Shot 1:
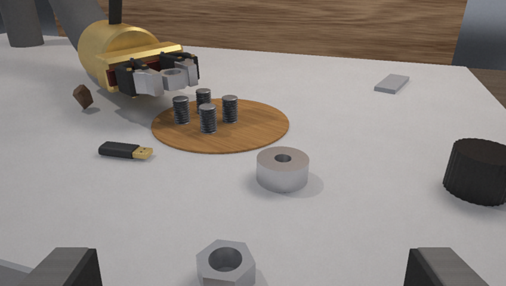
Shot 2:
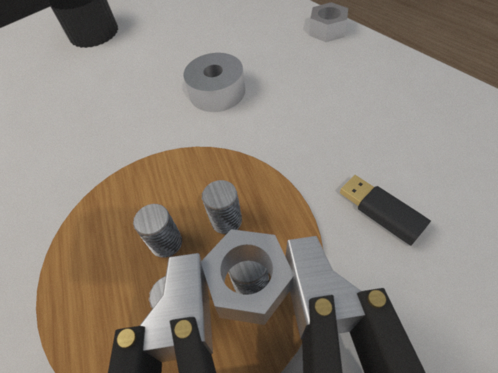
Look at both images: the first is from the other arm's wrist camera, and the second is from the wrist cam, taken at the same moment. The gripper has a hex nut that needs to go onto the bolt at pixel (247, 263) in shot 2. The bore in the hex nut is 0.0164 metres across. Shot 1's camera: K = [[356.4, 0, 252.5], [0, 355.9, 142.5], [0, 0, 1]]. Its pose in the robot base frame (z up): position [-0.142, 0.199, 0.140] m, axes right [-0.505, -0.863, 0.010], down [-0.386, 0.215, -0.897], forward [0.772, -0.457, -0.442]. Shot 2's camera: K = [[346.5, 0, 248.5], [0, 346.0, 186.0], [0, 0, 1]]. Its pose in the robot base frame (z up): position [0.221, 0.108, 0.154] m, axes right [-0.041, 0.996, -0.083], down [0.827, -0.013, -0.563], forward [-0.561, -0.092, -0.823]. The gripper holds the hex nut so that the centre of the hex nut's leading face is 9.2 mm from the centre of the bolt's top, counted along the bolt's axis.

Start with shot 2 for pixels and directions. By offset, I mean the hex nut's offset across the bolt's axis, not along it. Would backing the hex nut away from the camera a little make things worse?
No
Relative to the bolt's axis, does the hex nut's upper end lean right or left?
right
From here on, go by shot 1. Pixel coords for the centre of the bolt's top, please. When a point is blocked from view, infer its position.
(180, 98)
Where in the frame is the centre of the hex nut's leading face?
(174, 86)
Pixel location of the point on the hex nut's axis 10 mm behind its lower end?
(172, 76)
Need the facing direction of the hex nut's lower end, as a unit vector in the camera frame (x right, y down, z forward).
[0.03, 0.88, 0.47]
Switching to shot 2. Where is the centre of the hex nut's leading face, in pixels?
(248, 283)
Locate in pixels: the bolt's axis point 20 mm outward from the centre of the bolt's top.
(241, 241)
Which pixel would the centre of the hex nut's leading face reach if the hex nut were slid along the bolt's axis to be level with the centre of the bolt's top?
(250, 291)
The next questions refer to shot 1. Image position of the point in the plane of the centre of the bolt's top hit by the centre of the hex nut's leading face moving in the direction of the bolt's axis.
(175, 95)
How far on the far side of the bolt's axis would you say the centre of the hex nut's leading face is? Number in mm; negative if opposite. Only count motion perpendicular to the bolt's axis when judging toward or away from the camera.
+9.8
